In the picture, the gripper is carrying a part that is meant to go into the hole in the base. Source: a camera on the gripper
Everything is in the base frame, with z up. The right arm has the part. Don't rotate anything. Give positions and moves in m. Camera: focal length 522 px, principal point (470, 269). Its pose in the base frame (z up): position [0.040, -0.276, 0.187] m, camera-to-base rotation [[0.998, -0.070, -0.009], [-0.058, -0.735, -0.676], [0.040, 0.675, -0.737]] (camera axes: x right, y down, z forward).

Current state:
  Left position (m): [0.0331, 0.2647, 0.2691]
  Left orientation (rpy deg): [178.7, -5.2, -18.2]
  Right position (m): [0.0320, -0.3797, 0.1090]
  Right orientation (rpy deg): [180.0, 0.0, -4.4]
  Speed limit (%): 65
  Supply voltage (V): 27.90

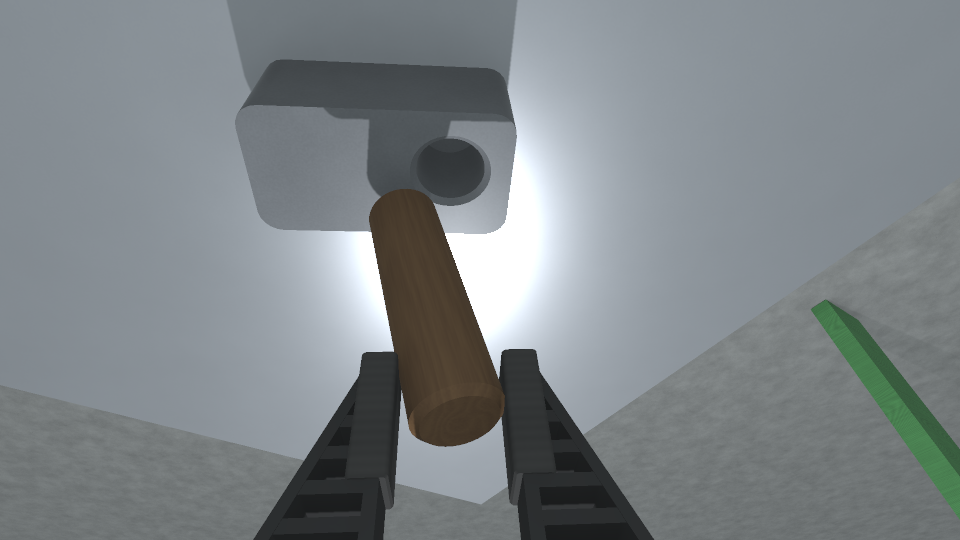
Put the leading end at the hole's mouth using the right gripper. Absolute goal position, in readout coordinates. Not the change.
[0.0494, -0.3692, 0.1017]
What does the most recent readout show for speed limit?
65%
